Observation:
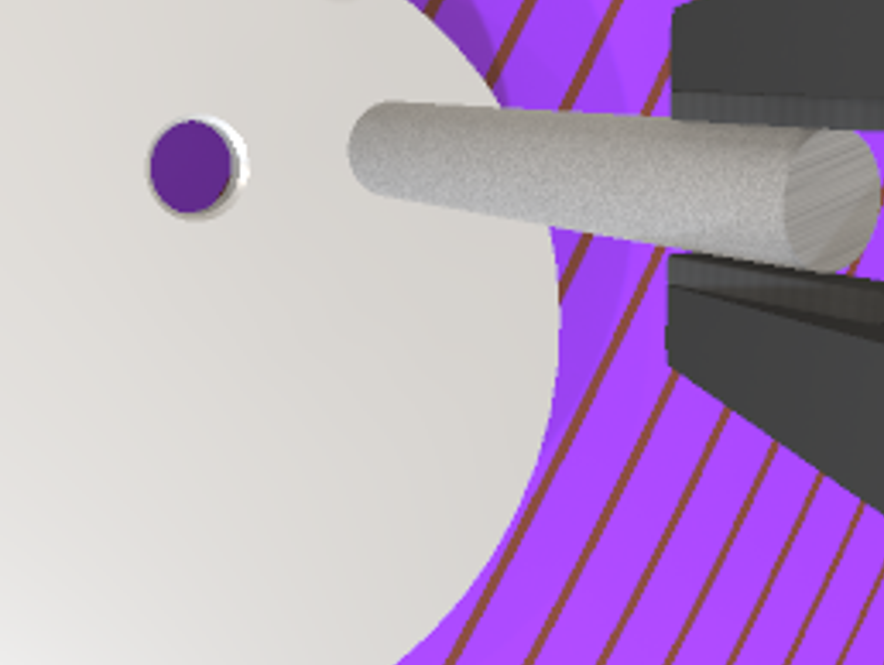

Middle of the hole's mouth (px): [197, 167]
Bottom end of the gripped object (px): [390, 148]
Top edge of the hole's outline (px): [201, 120]
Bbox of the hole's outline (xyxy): [152, 120, 242, 215]
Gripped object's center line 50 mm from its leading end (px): [681, 183]
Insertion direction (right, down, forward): [-0.38, 0.04, 0.92]
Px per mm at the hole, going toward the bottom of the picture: 8.3
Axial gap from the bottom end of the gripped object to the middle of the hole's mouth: 17 mm
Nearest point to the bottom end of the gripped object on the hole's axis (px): [245, 173]
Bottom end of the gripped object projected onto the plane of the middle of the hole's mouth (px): [331, 145]
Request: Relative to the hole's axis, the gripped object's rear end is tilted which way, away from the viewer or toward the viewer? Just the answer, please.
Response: Away
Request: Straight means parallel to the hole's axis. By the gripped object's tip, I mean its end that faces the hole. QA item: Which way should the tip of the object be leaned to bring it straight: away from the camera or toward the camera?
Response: The tip should be leaned 3° away from the camera.
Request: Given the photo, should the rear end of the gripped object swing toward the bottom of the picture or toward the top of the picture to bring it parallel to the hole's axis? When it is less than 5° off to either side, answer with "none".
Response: none
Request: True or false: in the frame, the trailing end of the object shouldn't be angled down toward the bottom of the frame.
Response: True
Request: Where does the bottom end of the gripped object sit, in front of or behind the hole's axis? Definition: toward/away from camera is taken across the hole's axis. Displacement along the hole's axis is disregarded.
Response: Behind
